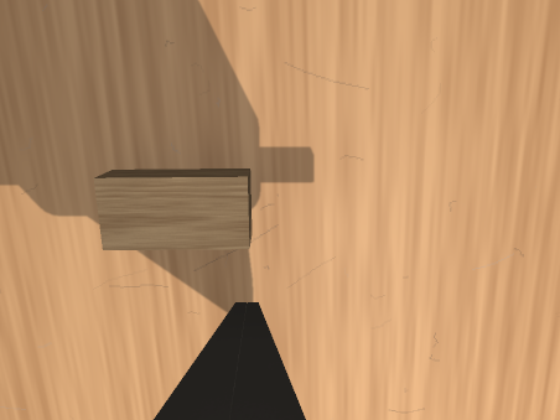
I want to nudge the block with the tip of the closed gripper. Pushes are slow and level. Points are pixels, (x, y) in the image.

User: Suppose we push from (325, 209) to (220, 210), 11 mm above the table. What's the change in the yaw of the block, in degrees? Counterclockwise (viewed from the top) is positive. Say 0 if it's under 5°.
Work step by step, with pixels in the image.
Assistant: In the image, it goes mostly left.
The center of mass is at (178, 208).
The push's line passes through the center of mass.
Pushing left, through the center of mass, slides it with almost no turn.
Answer: 0
